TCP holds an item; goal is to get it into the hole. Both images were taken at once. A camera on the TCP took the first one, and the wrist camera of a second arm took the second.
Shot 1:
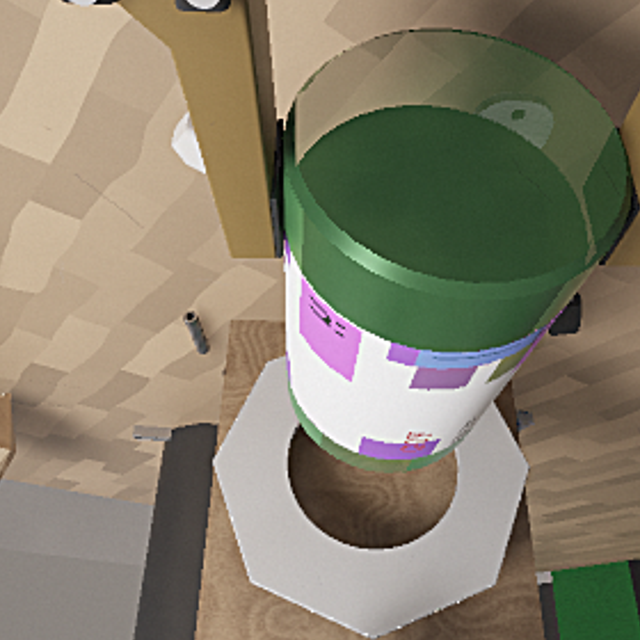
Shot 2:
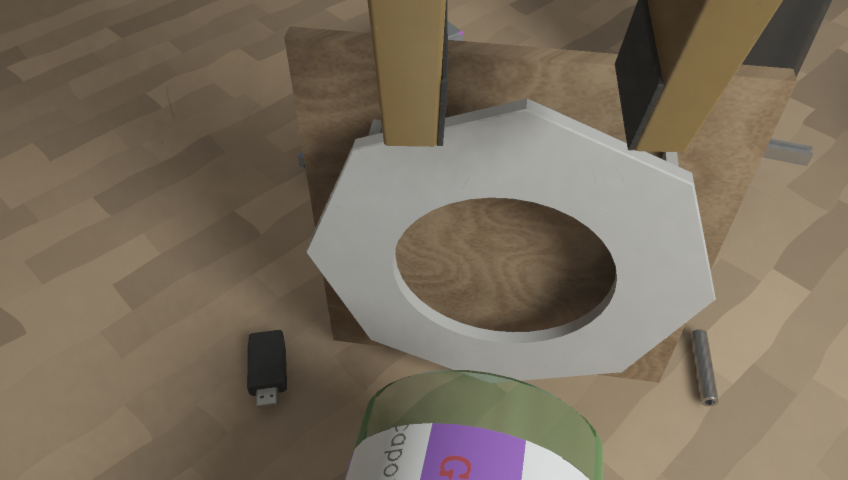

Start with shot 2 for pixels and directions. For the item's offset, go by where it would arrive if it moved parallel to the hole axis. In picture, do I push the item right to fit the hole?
Yes
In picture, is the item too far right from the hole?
No
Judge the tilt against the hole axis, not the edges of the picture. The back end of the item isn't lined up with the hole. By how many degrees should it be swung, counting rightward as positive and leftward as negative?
+3°
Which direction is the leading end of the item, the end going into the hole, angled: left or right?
right
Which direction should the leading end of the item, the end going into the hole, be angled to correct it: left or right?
left
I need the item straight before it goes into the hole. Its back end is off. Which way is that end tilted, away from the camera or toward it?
Toward the camera.
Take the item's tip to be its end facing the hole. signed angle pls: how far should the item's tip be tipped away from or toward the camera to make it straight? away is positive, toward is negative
-2°
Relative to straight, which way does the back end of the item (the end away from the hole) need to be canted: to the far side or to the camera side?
Far side
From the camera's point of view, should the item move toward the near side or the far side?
Toward the near side.
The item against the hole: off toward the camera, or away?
away
